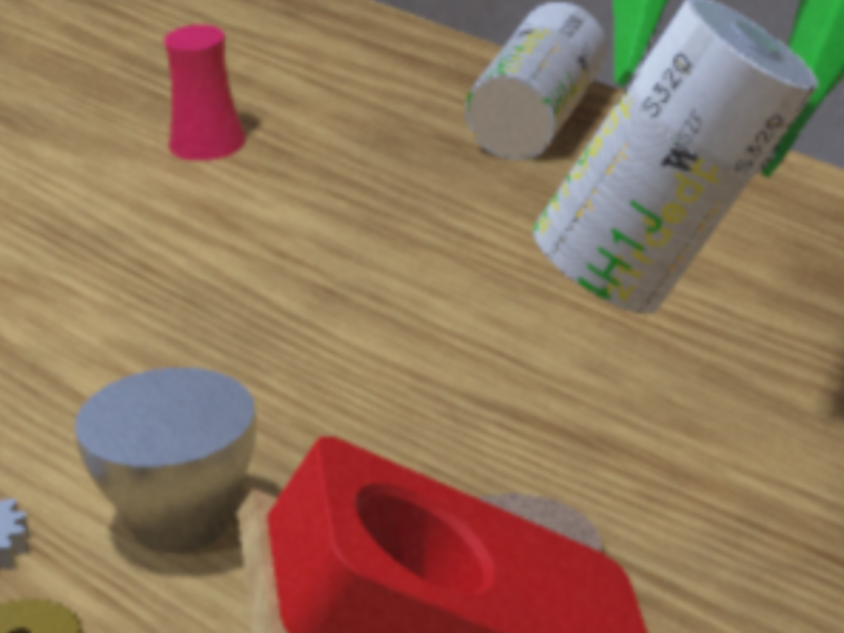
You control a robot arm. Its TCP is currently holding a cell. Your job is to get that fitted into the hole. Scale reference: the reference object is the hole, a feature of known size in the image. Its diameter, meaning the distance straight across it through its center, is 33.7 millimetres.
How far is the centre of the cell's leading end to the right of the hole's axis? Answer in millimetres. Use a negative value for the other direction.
-3.3
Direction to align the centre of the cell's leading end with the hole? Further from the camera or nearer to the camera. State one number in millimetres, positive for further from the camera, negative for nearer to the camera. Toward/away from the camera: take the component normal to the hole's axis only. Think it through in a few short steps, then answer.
Tip at [595, 268], hole at [425, 537]
Gap along the axis ≈ 74.7 mm
Pushed straight in, it lands at [421, 518]
Its miss has a component of 12.8 px further from the camera
Scale that way ≈ 1.89 px/mm
Offset = 12.8 / 1.89 = 6.8 mm
Final answer: -6.8
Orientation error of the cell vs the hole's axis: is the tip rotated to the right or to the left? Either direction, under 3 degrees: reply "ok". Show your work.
Tip at [595, 268]
50 mm back along its center line: [723, 83]
If it were straight, that would be at [723, 83]
The difference has a component of 0.0 px to the left
At about 4.72 px/mm, that's 0.0 / 4.72 = 0.0 mm
Its tail end leans asin(0.0 / 50) = 0° that way
Final answer: ok
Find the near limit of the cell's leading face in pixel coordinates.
[581, 288]
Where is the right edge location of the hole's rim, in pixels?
[485, 579]
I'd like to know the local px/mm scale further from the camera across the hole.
1.9
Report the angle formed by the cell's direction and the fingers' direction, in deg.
73 degrees
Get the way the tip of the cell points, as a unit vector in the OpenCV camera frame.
[-0.51, 0.75, 0.42]
